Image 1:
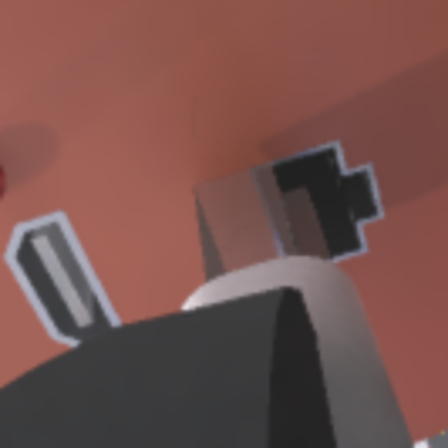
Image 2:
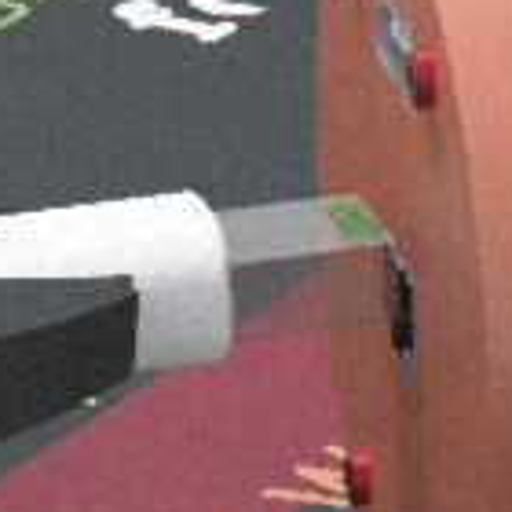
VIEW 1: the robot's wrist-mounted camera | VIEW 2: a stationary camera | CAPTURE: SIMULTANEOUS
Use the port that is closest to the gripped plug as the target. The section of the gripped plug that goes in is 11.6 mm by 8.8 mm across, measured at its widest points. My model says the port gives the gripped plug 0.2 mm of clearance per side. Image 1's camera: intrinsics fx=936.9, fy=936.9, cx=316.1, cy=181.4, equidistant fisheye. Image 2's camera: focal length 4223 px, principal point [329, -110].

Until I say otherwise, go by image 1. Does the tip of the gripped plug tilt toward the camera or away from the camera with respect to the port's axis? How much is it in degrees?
Away, 6°
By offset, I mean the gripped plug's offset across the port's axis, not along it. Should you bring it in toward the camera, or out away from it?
Out away from it
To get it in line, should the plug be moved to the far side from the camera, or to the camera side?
To the far side from the camera, 2 mm.
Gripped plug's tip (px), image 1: [251, 228]
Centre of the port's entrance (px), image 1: [311, 211]
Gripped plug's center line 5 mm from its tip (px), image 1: [258, 261]
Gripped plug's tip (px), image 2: [378, 252]
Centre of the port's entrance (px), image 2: [398, 298]
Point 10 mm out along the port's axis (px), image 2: [285, 309]
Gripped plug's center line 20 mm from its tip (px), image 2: [154, 283]
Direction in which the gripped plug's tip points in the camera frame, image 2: [0.96, -0.11, 0.27]
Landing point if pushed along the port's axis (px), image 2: [402, 250]
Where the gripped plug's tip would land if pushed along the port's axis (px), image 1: [247, 213]
